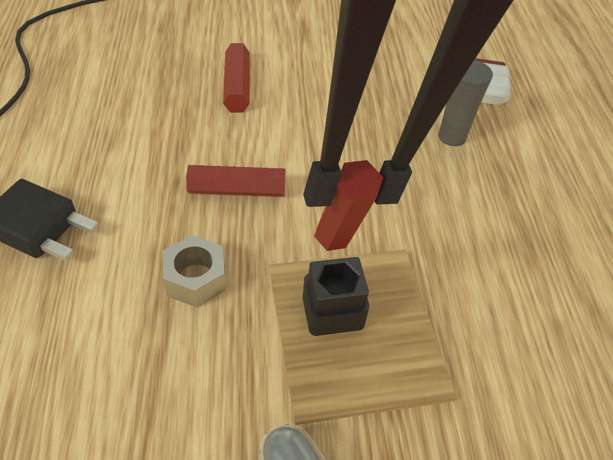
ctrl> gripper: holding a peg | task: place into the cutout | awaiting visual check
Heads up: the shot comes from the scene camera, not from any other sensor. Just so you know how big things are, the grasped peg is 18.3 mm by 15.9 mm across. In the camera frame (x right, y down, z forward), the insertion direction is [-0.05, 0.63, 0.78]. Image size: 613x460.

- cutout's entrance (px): (338, 277)
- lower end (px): (332, 233)
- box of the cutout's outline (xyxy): [319, 261, 358, 293]
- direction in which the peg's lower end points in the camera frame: [-0.13, 0.34, 0.93]
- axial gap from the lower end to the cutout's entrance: 27 mm
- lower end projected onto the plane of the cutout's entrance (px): (328, 267)
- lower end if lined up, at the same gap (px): (344, 243)

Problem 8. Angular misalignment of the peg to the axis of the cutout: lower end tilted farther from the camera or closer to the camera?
farther

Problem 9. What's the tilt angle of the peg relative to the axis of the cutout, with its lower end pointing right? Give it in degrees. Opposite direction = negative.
-7

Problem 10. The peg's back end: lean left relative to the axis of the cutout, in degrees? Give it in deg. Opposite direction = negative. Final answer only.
-7

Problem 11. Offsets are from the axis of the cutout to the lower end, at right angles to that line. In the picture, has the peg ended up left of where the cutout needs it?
Yes

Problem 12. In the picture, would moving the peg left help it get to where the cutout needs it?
No

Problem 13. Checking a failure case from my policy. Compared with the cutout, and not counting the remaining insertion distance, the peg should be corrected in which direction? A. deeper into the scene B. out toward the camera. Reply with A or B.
B

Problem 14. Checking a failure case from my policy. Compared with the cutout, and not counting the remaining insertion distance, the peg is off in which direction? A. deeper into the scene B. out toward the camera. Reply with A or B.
A
